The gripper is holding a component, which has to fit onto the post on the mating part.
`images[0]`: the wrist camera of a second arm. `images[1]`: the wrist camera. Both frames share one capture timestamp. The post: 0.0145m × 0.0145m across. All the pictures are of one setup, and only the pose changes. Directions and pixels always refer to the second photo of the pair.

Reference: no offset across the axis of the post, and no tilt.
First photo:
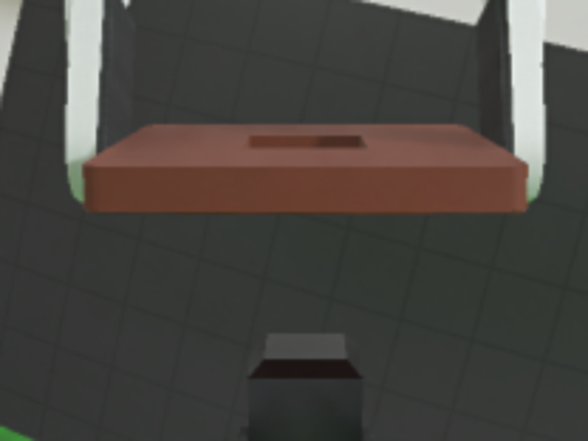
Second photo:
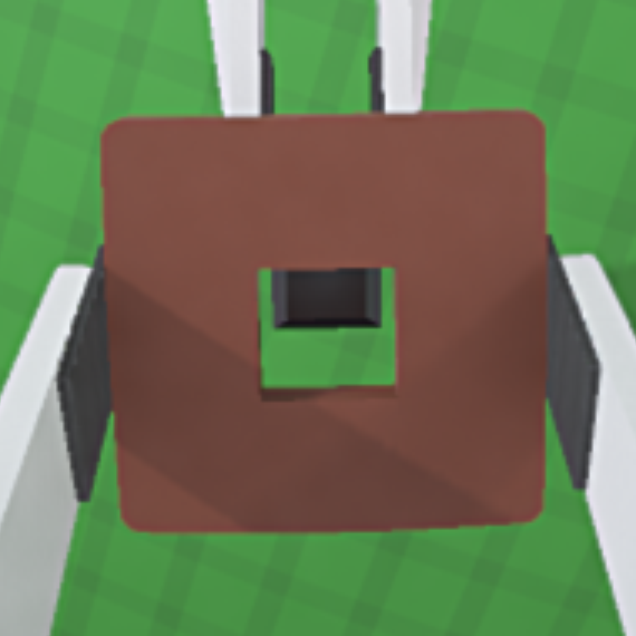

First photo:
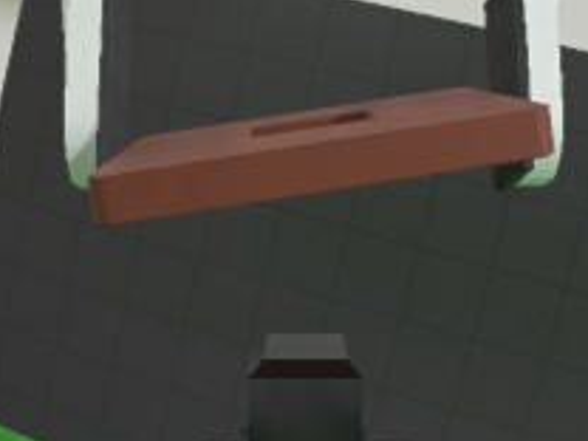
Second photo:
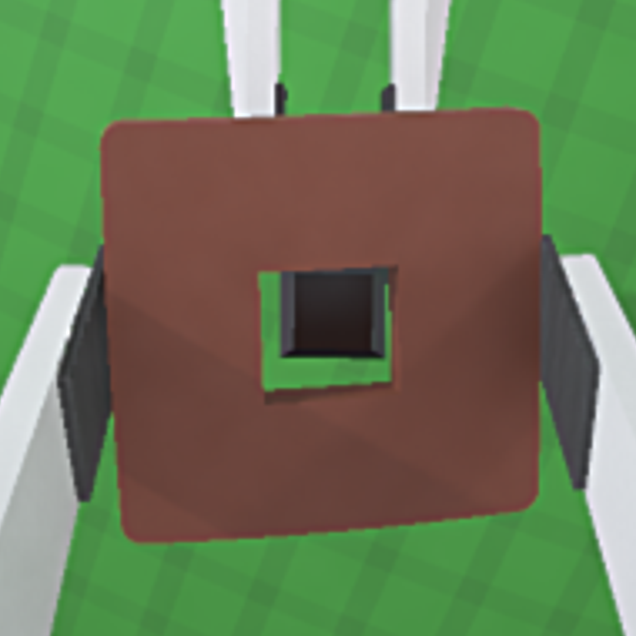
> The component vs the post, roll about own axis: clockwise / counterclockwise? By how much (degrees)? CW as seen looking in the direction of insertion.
2° counterclockwise
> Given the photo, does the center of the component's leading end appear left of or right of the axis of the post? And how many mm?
1.3 mm left
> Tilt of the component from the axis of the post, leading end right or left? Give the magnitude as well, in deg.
9° left
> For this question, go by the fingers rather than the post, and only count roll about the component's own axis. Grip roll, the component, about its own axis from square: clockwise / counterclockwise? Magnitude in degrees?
0°
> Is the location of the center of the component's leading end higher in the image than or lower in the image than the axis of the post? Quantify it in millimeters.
4.9 mm higher
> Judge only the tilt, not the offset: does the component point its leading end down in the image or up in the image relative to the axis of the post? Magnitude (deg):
1° up
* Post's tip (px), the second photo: (333, 311)
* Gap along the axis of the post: 24.6 mm

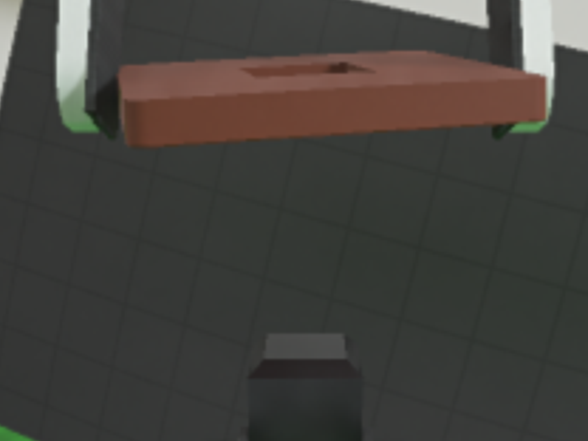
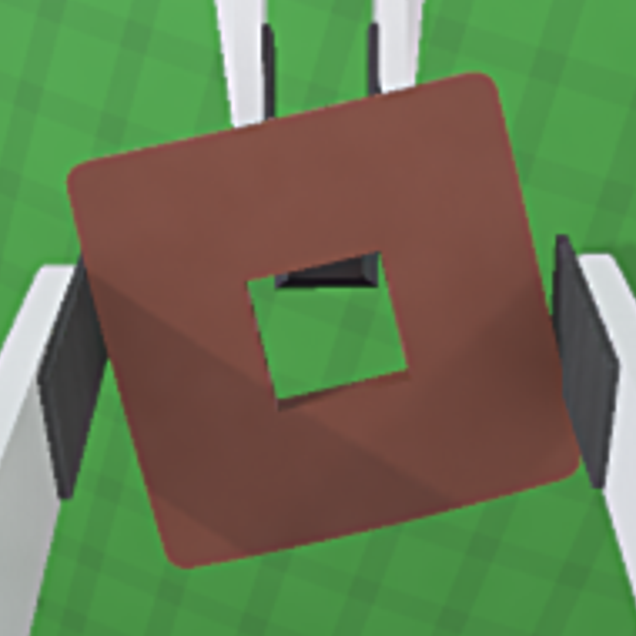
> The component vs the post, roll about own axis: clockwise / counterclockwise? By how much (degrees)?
12° counterclockwise
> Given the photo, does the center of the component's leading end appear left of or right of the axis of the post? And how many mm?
0.0 mm
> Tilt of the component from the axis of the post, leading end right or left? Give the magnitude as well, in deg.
2° left
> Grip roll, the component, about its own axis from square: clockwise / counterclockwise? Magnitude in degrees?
12° counterclockwise
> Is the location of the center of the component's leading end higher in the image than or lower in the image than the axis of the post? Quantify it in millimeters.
3.4 mm lower
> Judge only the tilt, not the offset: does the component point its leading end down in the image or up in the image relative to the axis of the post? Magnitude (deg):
3° down
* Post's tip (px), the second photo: (325, 240)
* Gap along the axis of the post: 30.9 mm

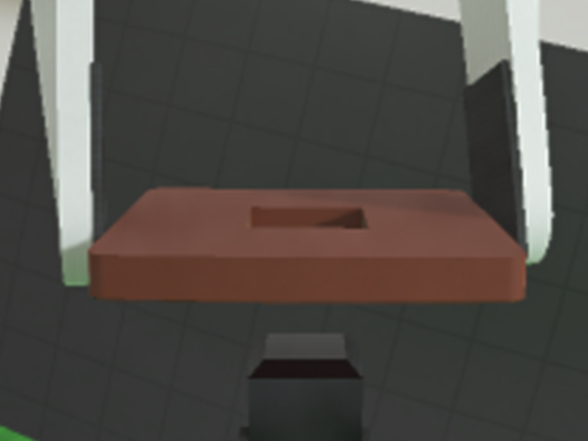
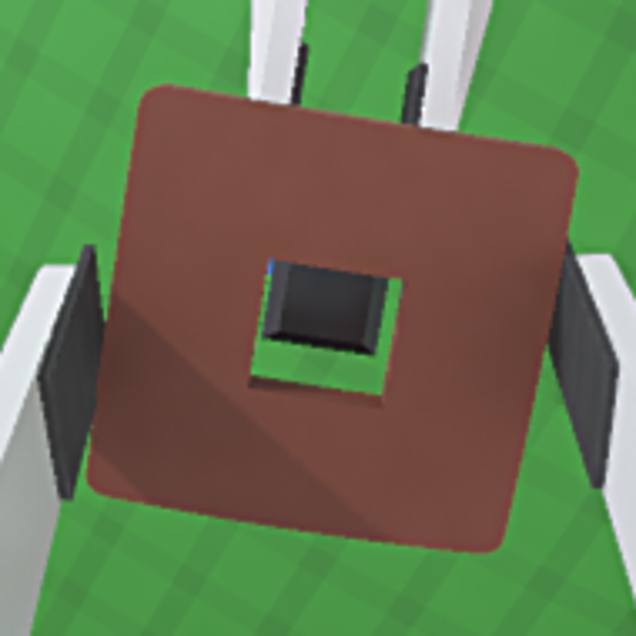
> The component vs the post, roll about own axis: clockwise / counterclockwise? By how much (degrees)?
0°
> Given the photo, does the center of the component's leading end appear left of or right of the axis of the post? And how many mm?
0.2 mm left
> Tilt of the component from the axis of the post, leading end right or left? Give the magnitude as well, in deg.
0°
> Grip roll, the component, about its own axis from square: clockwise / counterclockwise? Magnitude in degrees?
11° clockwise
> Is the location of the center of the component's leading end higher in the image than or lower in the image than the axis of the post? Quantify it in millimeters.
0.1 mm lower
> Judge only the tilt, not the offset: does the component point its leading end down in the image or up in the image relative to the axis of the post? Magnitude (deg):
0°
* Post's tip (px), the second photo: (327, 297)
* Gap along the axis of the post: 12.1 mm

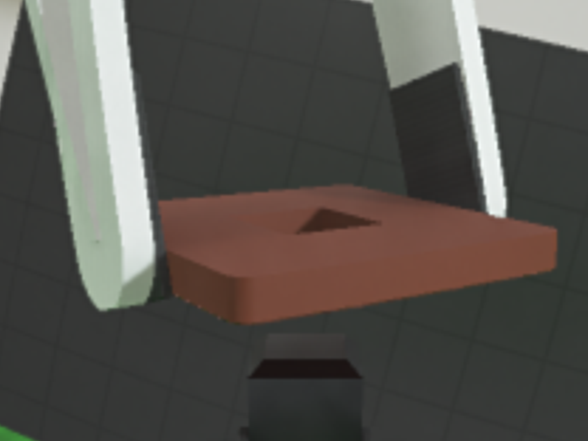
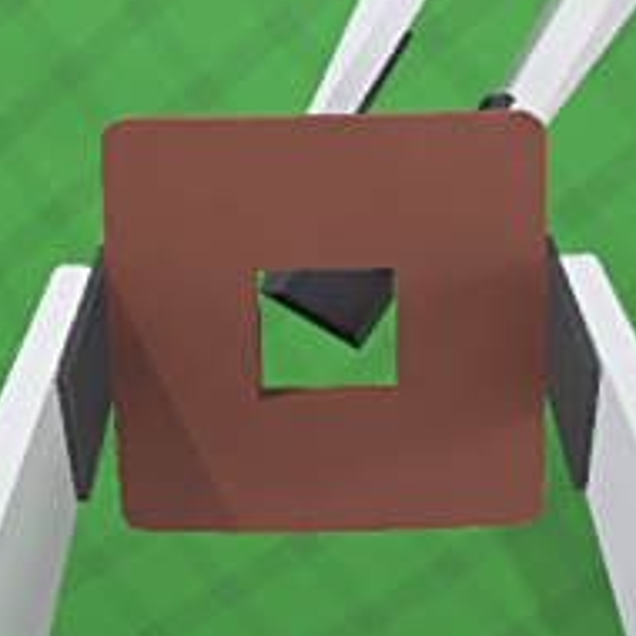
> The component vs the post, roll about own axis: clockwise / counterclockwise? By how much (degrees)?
33° counterclockwise
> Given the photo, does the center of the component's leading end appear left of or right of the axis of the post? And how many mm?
1.6 mm left
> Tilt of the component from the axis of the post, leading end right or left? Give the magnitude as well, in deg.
1° right
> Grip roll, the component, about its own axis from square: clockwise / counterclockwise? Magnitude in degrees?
0°
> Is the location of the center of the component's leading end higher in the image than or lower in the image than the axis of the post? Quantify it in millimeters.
2.6 mm lower
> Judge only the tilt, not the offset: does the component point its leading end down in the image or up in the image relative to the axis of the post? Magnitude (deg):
0°
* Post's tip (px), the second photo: (341, 278)
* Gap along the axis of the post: 11.2 mm

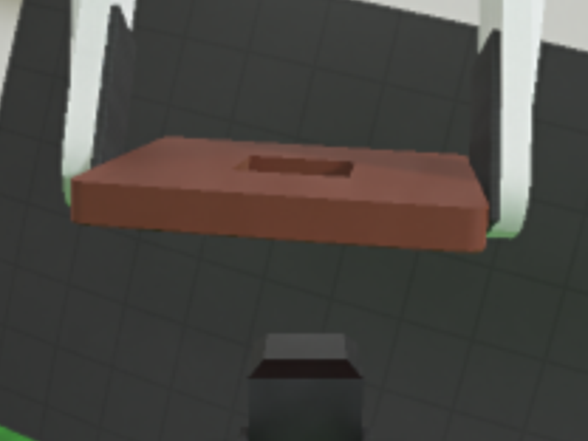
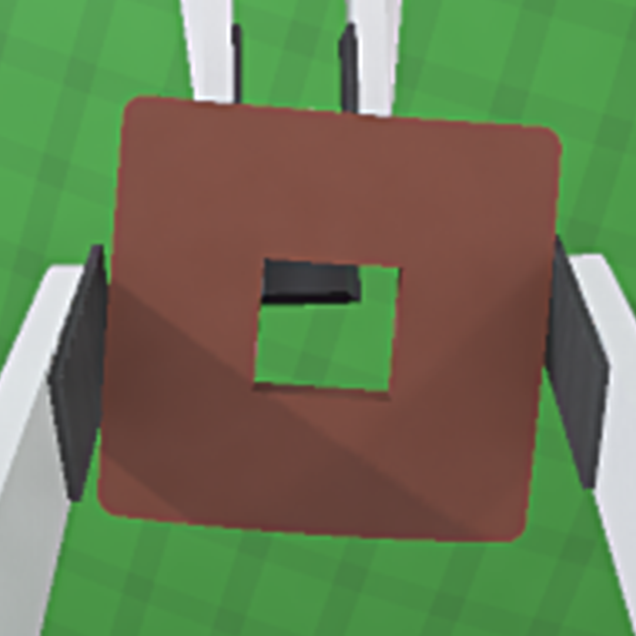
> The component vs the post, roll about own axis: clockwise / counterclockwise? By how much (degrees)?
6° clockwise
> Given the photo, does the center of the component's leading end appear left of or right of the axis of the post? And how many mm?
1.6 mm right
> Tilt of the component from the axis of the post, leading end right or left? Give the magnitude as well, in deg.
3° right
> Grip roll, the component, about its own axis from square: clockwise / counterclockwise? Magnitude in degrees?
6° clockwise
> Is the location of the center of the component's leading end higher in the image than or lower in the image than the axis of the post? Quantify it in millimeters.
5.6 mm lower
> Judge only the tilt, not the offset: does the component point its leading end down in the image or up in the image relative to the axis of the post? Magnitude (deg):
0°
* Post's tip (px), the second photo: (304, 252)
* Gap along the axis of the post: 18.0 mm
